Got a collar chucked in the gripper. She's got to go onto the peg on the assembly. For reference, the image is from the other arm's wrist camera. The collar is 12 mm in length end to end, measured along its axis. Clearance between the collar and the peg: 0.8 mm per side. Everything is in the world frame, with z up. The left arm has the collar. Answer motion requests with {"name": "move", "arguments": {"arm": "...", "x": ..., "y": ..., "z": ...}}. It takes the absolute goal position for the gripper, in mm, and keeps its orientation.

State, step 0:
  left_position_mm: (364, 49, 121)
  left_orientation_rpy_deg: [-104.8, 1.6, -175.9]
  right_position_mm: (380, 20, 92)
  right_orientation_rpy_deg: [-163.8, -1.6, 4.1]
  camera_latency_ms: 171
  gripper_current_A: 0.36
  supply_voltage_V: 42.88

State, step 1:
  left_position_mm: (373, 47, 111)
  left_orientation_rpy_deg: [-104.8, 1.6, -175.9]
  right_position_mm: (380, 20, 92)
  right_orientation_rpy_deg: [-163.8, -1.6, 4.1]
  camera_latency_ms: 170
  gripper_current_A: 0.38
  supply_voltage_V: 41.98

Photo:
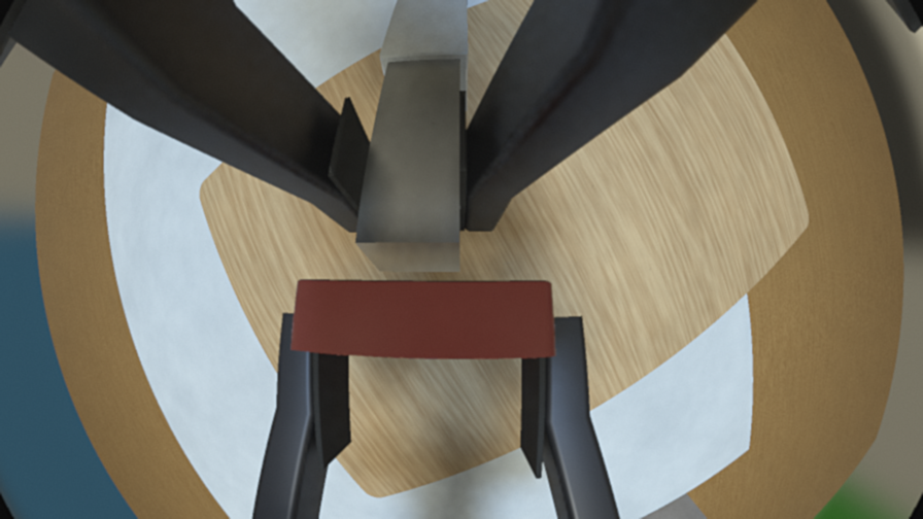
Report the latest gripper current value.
0.38 A
